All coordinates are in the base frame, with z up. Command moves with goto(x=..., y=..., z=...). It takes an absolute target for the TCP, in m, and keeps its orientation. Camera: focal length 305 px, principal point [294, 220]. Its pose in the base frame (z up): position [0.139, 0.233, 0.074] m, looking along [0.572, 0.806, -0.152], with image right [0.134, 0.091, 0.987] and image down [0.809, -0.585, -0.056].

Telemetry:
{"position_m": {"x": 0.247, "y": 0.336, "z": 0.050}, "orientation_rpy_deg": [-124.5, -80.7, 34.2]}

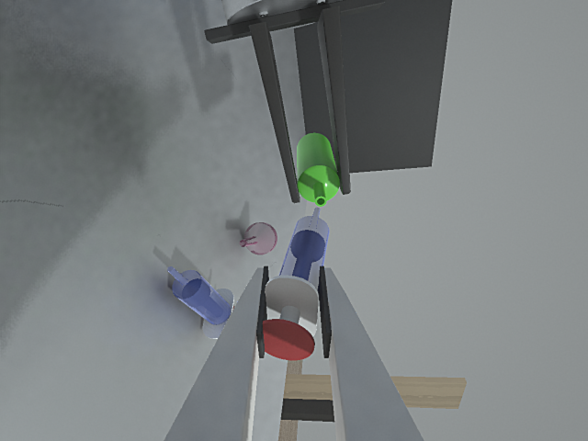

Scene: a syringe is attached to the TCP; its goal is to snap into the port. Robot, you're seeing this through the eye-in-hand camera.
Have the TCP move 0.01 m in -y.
goto(x=0.247, y=0.326, z=0.050)
